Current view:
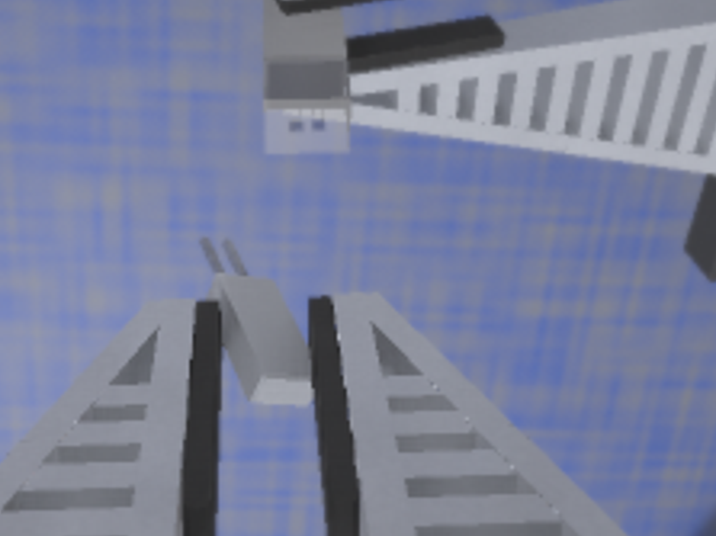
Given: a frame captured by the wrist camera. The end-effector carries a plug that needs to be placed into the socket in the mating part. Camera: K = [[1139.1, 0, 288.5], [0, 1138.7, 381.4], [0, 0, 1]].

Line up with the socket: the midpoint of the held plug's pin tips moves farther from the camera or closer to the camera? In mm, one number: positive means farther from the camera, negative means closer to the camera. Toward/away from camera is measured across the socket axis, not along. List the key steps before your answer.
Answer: Tip at (215, 241), socket at (307, 126)
Gap along the axis ≈ 20.5 mm
Pushed straight in, it lands at (219, 123)
Its miss has a component of 3.8 px closer to the camera
Scale that way ≈ 7.57 px/mm
Offset = 3.8 / 7.57 = 0.5 mm
=> 0.5
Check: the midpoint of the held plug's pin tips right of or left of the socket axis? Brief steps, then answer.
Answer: Tip at (215, 241), socket at (307, 126)
Gap along the axis ≈ 20.5 mm
Pushed straight in, it lands at (219, 123)
Its miss has a component of 88.0 px left
Scale that way ≈ 8.91 px/mm
Offset = 88.0 / 8.91 = 9.9 mm
=> left
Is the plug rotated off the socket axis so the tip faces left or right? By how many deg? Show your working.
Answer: Tip at (215, 241)
20 mm back along its center line: (281, 378)
If it were straight, that would be at (210, 388)
The difference has a component of 71.0 px right
At about 11.38 px/mm, that's 71.0 / 11.38 = 6.2 mm
Its tail end leans asin(6.2 / 20) = 18° that way, so its tip points left
=> left, 18°
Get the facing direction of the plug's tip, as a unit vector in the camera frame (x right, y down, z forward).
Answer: [-0.33, -0.69, 0.65]
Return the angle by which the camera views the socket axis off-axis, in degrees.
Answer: 34°
